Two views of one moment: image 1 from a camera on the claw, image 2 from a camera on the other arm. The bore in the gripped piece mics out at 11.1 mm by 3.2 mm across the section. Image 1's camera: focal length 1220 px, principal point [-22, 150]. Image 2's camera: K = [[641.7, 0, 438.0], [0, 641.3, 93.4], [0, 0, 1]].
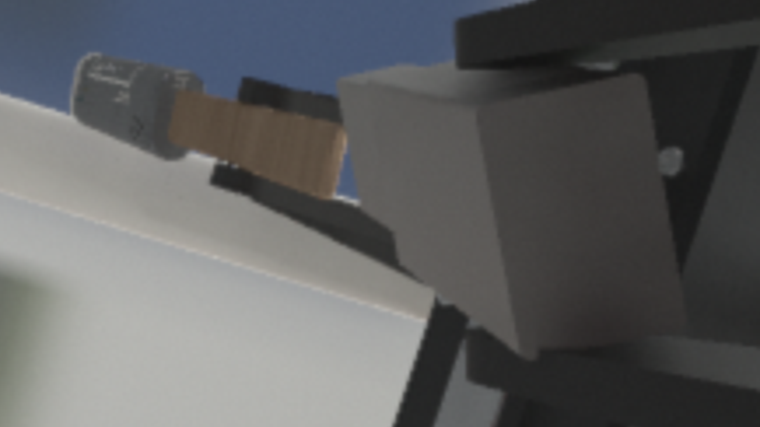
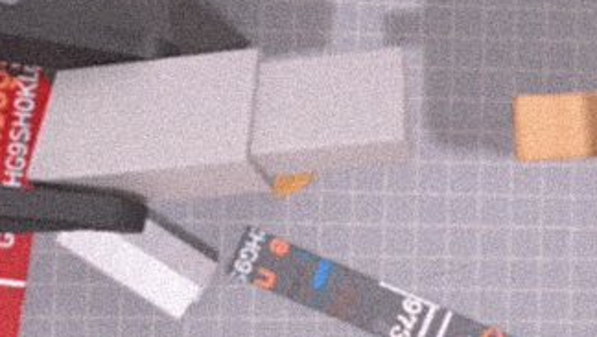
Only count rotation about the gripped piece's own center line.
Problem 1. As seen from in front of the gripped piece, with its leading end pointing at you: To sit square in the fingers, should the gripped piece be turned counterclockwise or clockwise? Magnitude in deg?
Counterclockwise, 11°
